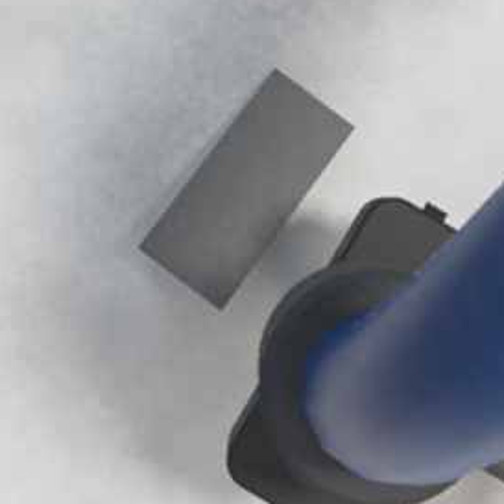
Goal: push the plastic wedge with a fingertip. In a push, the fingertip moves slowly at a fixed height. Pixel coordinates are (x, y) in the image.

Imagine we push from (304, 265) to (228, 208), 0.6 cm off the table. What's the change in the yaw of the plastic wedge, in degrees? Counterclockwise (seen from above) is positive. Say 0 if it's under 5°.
0

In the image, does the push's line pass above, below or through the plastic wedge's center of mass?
Through it

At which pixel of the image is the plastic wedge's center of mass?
(230, 211)

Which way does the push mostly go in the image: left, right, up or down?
left
